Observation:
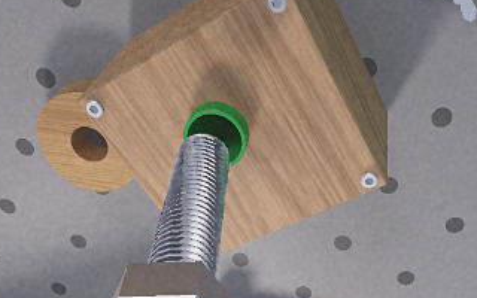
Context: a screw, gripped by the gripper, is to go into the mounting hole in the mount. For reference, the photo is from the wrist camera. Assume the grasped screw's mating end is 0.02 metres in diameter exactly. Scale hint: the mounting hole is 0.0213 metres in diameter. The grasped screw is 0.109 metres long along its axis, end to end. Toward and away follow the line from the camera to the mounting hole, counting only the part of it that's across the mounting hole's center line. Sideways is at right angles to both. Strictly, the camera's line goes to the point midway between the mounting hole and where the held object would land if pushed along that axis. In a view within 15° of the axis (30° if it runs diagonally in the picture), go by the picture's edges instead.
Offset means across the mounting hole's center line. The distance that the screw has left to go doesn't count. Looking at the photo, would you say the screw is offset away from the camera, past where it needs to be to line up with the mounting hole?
Yes
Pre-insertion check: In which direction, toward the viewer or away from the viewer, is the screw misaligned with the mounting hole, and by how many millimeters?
Away from the viewer, 1.8 mm
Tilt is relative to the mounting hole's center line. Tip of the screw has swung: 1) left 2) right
1
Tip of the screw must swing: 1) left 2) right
2
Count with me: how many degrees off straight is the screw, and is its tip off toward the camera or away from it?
5 degrees, away from the camera.
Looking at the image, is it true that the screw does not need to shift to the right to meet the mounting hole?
No
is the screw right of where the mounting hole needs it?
no
